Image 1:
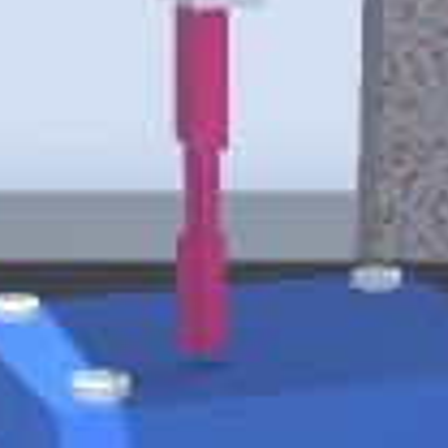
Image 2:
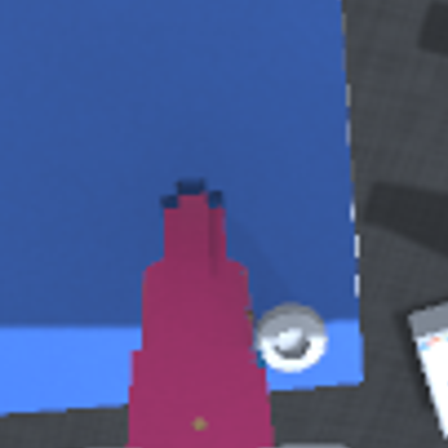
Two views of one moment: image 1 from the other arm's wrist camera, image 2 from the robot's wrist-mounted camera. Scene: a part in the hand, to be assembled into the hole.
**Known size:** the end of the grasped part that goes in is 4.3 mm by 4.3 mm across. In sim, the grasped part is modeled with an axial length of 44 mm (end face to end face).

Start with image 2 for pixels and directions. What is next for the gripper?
Twist the part 5° anticlockwise, as seen from its back end. Then push it straight in.
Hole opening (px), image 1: (201, 365)
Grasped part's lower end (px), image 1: (202, 347)
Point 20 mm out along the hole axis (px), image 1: (200, 153)
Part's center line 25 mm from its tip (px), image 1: (201, 76)
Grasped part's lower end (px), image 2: (194, 218)
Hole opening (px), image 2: (193, 207)
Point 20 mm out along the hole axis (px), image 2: (196, 362)
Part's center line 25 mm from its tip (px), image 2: (199, 428)
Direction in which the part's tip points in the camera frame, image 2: [-0.07, -0.41, 0.91]
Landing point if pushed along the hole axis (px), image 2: (193, 206)
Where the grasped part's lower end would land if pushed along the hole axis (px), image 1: (202, 365)
